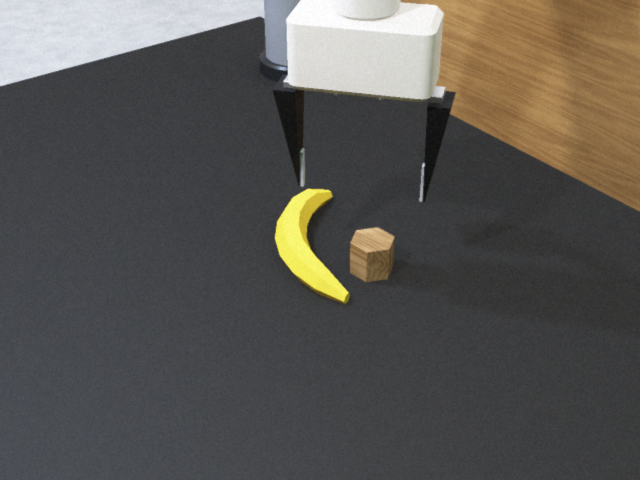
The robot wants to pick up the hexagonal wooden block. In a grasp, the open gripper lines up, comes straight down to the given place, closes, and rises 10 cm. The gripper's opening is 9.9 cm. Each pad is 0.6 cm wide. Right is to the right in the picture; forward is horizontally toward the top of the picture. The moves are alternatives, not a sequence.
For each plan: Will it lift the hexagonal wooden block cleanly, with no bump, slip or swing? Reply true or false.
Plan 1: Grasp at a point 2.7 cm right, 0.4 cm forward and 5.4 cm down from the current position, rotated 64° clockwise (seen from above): false
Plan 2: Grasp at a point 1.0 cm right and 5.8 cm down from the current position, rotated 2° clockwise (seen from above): true
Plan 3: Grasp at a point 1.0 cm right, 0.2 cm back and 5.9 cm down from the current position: true
